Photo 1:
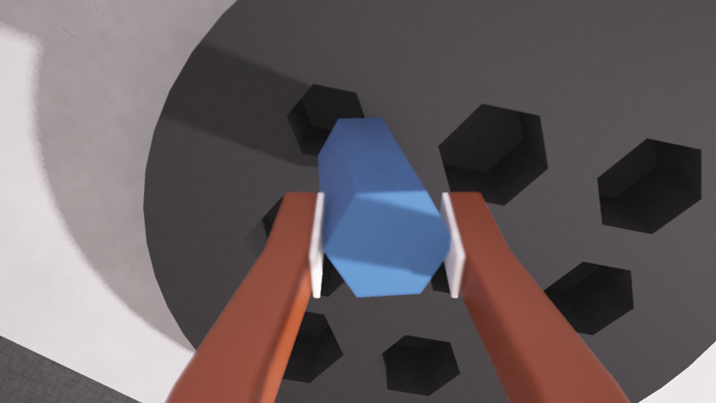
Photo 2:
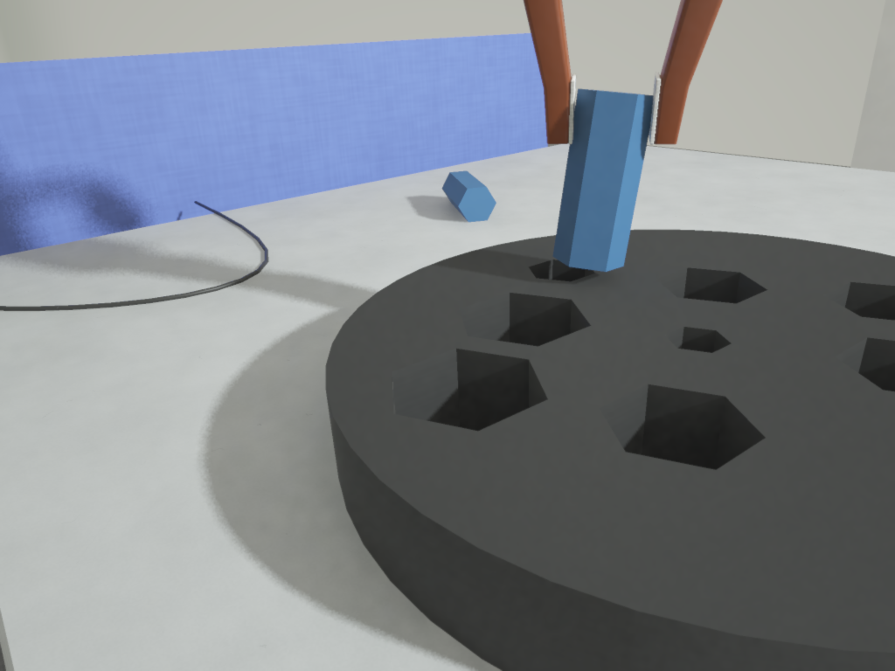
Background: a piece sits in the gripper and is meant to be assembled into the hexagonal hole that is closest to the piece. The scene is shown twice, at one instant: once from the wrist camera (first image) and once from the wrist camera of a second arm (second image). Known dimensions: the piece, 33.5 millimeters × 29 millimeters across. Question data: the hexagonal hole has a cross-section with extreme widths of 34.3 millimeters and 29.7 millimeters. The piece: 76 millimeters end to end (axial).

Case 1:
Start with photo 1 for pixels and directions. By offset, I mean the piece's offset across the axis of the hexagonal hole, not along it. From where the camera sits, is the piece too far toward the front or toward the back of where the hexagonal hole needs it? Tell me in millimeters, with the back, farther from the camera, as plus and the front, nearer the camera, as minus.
+8 mm
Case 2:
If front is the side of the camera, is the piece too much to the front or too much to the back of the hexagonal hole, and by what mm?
Too much to the back, 8 mm.
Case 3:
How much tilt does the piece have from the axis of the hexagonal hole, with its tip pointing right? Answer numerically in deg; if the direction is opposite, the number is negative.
-6
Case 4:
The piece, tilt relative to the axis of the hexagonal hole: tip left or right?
left
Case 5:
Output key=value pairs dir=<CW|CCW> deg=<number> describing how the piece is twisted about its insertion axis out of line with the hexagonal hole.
dir=CCW deg=11
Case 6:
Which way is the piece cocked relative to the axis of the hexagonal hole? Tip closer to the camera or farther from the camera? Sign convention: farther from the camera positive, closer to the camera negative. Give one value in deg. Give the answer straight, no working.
5
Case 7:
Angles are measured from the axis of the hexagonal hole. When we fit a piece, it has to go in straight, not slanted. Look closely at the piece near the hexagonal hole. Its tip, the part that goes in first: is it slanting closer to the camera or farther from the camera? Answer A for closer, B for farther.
B
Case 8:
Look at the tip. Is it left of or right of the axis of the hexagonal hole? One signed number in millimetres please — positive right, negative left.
14
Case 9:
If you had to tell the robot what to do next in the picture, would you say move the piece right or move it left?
I'd say move it left.
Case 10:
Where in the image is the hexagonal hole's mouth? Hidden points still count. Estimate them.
[328, 124]
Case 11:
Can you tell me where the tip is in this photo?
[360, 154]
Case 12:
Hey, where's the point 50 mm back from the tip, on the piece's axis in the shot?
[376, 204]
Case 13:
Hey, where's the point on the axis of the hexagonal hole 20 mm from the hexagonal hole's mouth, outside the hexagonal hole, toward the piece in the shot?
[324, 141]
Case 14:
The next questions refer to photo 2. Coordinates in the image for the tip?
[587, 261]
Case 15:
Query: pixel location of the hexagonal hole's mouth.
[561, 270]
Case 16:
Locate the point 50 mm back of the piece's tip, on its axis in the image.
[606, 153]
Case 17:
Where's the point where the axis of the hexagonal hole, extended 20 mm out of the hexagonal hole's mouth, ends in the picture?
[562, 231]
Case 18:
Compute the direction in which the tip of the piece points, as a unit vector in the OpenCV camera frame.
[-0.08, 0.92, 0.38]
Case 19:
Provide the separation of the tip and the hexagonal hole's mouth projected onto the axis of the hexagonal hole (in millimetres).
8 mm
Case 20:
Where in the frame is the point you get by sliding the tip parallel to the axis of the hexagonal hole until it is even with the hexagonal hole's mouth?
[587, 277]
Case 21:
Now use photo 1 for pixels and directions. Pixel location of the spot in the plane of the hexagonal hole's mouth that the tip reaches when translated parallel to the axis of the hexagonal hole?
[360, 146]
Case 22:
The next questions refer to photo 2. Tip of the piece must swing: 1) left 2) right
2
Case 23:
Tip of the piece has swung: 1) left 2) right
1
